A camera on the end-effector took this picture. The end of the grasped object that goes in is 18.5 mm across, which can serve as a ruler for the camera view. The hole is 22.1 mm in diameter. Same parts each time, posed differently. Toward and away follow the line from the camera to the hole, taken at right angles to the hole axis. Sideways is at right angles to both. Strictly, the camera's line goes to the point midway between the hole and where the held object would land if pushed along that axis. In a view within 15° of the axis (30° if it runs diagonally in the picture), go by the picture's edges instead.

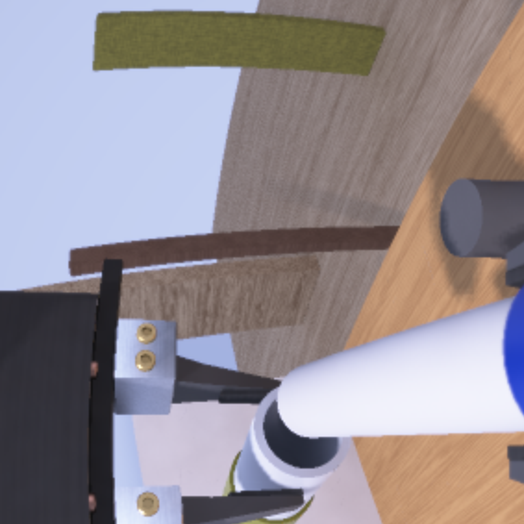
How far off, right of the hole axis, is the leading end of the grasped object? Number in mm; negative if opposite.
-1.0

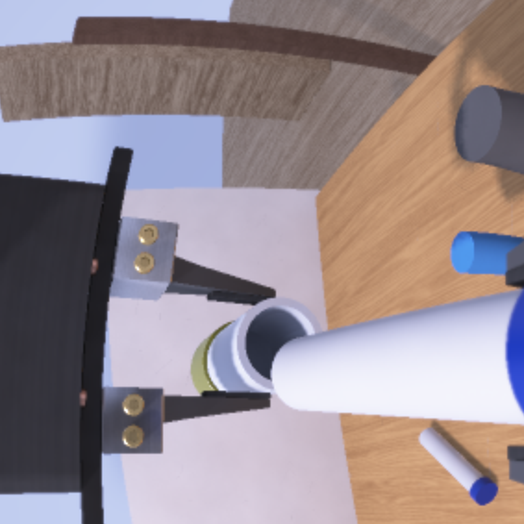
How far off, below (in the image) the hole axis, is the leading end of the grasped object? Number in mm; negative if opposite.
9.8

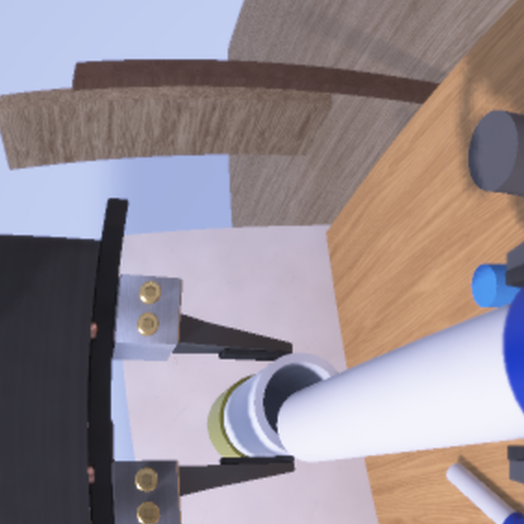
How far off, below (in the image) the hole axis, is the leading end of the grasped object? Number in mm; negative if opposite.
6.2
